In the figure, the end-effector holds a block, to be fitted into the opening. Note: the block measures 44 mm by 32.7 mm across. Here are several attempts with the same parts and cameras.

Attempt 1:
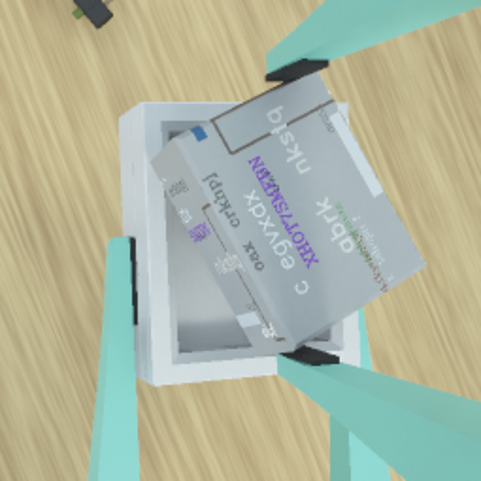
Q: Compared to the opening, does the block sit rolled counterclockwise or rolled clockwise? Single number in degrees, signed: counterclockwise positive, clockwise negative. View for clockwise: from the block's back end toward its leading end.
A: 26
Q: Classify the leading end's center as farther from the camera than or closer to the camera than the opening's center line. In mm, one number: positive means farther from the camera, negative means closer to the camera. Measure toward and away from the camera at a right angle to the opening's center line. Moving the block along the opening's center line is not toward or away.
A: 1.5
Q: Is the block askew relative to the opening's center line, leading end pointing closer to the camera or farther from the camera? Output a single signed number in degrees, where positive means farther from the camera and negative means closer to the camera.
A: -1
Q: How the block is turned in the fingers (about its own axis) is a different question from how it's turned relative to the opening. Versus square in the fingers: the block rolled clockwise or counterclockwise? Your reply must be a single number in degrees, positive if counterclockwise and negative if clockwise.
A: 25
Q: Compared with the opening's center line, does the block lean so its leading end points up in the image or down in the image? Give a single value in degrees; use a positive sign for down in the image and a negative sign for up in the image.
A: 8
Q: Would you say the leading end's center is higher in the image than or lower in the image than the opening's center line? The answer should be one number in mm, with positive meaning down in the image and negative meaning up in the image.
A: -3.2
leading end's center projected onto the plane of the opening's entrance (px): (260, 222)

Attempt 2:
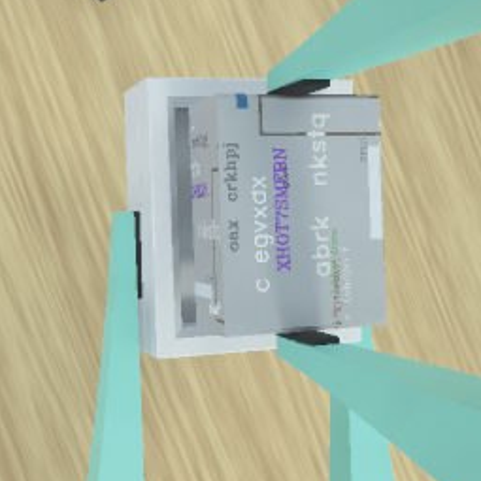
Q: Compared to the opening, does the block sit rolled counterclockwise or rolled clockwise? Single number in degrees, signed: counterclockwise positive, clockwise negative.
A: 0
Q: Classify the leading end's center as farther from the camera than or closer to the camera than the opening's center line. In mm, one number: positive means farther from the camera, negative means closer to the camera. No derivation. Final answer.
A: 0.0
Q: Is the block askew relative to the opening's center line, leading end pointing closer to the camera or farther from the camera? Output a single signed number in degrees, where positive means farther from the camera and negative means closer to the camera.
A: 0
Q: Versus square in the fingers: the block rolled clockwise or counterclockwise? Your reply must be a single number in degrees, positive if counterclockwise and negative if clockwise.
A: 0
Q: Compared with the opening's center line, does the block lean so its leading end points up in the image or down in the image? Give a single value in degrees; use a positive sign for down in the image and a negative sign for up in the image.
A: 0
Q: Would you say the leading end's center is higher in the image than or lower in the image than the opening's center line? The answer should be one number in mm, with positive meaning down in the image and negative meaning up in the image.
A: 0.0
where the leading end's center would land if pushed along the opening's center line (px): (259, 214)

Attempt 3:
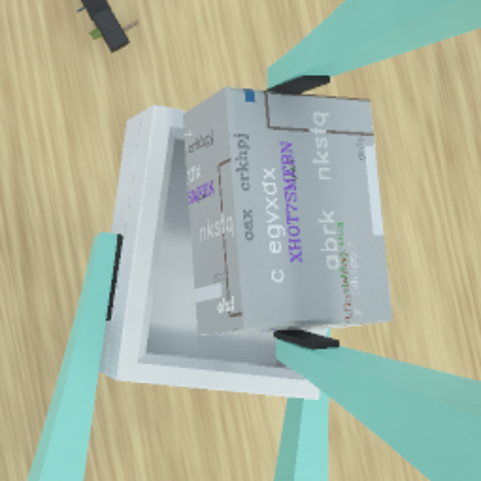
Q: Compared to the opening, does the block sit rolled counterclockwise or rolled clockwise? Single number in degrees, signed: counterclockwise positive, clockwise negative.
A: 9
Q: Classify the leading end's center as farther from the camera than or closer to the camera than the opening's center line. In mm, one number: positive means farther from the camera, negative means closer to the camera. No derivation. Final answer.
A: 1.2
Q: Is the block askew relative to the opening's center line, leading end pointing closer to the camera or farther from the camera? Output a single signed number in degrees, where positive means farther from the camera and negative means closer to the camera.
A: -8
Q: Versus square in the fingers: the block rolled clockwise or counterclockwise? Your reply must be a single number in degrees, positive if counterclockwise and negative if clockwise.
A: -3
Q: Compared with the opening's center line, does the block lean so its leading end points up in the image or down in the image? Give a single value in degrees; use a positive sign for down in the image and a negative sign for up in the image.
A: 7
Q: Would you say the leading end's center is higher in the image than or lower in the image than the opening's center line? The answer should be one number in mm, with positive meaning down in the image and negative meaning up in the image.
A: -6.3
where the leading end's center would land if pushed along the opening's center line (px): (242, 226)

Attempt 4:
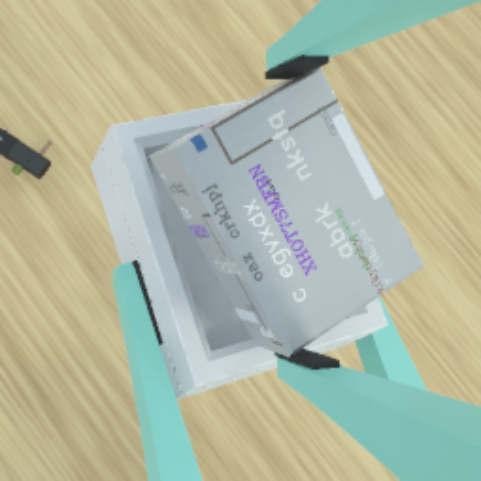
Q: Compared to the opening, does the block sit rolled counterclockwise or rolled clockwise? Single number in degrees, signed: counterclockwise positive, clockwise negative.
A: 17
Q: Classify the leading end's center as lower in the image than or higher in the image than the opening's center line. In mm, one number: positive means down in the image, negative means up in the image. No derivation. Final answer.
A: -0.4
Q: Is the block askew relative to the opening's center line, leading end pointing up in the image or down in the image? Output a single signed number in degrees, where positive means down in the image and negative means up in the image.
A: -19
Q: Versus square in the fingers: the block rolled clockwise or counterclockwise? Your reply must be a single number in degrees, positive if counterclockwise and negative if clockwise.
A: 28
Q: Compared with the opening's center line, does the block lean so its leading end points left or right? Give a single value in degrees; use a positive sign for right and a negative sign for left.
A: -1
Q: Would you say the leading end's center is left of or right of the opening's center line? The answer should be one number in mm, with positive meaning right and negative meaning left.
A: 0.4
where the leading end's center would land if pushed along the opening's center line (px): (253, 224)

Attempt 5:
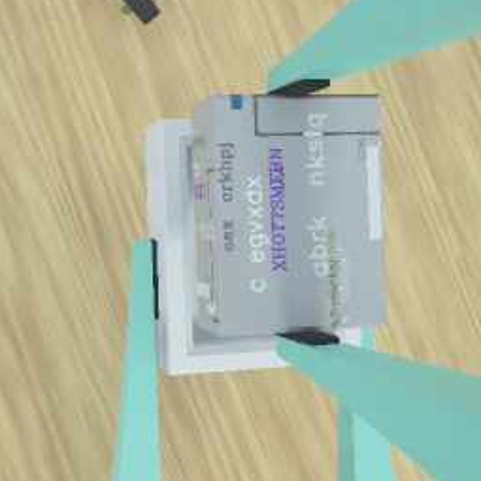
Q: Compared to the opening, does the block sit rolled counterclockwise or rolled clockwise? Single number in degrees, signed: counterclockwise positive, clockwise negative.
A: 0
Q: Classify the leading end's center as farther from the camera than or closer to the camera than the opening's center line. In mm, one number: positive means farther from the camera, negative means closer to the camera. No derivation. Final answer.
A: -5.0
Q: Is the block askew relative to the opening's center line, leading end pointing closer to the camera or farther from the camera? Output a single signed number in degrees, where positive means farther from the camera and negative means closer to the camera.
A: 0
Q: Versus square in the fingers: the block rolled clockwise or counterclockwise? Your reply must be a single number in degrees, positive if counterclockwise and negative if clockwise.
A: 0
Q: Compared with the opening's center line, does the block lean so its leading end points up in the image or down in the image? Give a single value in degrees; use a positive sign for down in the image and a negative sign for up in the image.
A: 0
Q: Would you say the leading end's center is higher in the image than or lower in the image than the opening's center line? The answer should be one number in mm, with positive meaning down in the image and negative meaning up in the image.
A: -6.4
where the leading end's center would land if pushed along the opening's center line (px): (244, 214)

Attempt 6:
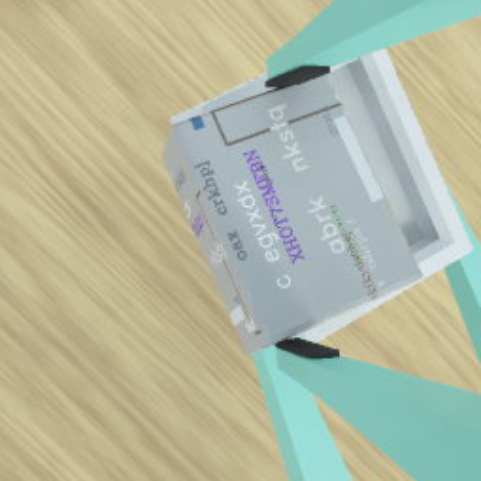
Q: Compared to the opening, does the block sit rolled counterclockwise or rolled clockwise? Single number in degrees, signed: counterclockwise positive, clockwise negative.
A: -6
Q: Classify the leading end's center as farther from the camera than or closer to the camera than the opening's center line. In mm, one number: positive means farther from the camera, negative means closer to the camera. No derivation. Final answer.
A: -20.0
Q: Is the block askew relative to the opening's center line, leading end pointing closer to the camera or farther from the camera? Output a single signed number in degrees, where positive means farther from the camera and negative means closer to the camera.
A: 7
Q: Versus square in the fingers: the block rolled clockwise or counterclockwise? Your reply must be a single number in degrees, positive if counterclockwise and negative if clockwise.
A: 19
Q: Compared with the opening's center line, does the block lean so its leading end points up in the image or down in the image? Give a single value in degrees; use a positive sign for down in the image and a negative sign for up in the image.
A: 15
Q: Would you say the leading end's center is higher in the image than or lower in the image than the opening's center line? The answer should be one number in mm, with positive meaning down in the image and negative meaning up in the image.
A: 8.8
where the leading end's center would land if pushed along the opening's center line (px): (261, 226)

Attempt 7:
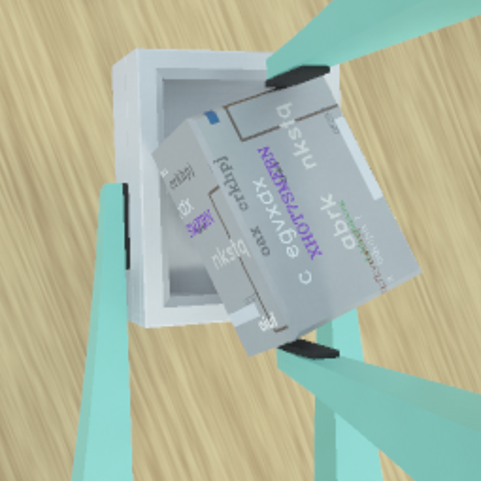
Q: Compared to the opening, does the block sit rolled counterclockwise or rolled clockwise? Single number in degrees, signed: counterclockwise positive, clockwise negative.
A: 20
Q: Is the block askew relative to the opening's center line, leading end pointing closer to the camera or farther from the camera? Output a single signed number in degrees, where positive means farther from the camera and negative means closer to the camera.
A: -7
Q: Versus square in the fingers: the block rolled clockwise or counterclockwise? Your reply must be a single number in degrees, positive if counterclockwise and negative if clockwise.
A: 19
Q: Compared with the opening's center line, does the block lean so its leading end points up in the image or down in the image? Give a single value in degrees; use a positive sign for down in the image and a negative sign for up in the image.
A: 17
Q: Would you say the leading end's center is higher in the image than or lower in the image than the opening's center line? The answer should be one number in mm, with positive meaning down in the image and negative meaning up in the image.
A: 8.8
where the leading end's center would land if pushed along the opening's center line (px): (247, 227)
